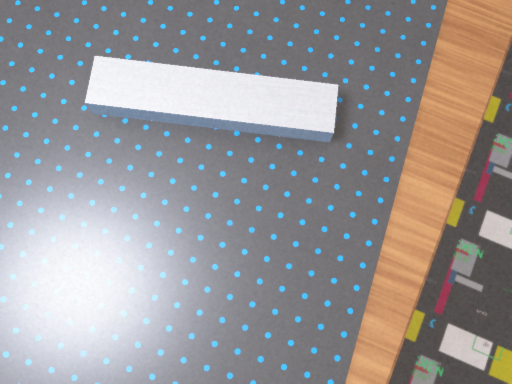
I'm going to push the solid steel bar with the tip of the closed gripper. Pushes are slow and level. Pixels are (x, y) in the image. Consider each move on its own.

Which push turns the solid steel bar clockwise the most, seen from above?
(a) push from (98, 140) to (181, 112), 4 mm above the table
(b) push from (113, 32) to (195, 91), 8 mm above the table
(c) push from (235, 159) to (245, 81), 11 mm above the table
(a)

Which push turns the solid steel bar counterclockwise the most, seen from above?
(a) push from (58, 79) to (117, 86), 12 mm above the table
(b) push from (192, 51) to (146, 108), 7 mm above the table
(b)

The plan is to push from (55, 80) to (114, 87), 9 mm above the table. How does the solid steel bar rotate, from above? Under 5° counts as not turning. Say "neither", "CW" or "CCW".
neither

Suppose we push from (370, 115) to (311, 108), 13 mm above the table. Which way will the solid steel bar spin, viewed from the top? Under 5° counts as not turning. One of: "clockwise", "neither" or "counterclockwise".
neither

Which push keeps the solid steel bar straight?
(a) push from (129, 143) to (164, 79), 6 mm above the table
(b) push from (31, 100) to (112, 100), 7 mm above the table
(b)

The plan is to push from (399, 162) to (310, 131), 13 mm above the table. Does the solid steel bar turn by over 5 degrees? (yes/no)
no

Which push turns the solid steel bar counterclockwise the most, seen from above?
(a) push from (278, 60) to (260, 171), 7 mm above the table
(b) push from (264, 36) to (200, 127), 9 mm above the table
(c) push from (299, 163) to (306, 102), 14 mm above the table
(c)
